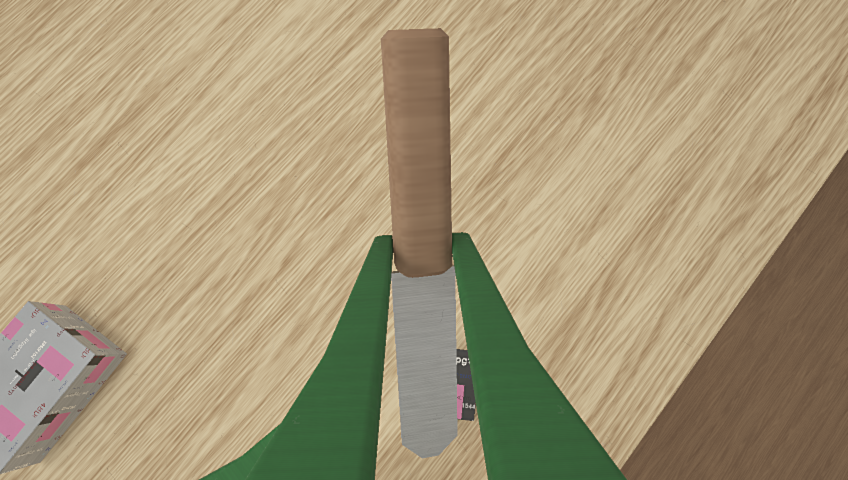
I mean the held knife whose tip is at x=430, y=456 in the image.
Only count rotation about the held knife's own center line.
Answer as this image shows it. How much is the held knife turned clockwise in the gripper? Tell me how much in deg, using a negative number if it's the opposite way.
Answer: -10
